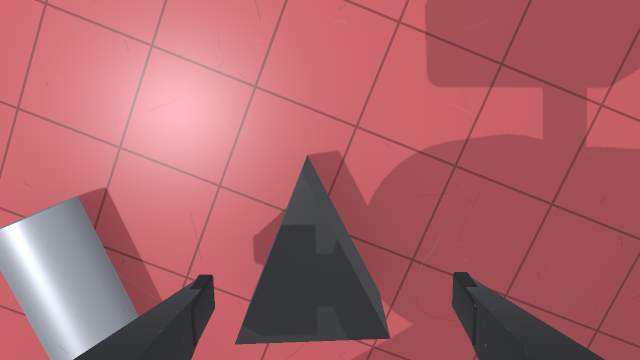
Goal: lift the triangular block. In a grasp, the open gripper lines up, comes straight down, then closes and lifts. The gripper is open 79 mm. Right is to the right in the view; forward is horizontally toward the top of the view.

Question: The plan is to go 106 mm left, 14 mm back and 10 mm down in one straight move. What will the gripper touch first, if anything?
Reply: The triangular block
